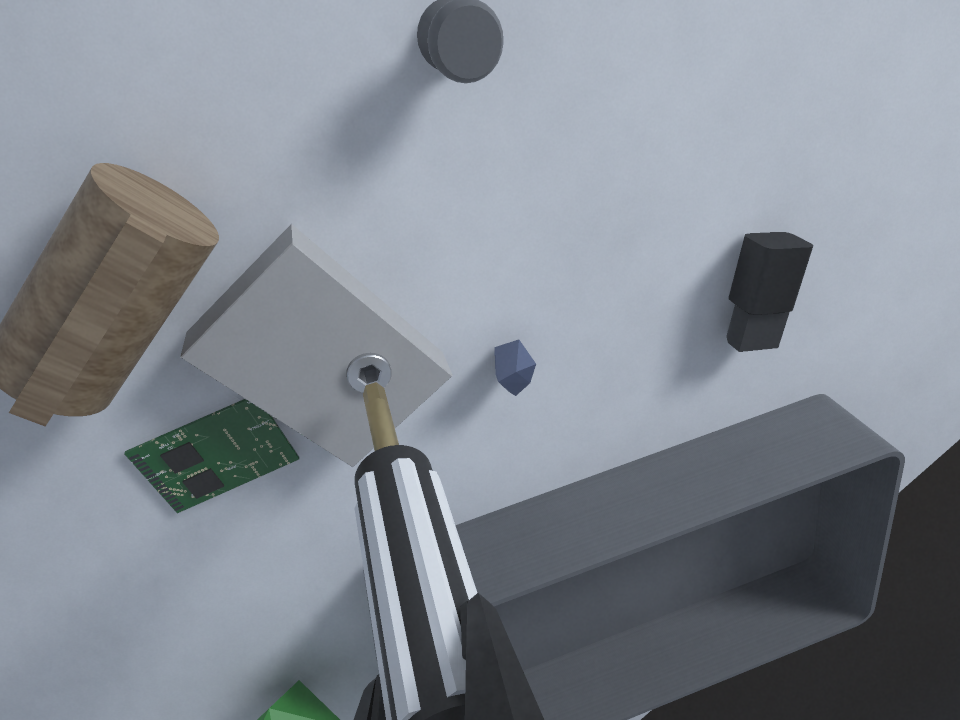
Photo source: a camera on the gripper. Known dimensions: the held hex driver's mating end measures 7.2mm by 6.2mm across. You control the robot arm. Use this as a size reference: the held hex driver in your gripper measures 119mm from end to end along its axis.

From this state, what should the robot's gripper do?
It's lined up and straight, so guide it straight in.
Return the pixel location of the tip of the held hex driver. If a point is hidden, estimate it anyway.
(373, 390)
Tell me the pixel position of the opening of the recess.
(369, 375)
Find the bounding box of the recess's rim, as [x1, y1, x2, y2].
[359, 366, 380, 384]
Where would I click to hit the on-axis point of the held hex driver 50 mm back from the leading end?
(397, 493)
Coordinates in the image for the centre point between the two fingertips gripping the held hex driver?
(428, 644)
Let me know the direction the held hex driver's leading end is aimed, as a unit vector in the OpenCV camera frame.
[-0.26, -0.50, 0.83]
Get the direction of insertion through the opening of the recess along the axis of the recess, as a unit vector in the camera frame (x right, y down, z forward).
[-0.26, -0.50, 0.83]
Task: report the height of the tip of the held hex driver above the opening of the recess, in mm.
9.7 mm
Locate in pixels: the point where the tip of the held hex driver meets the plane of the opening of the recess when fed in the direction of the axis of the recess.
(369, 375)
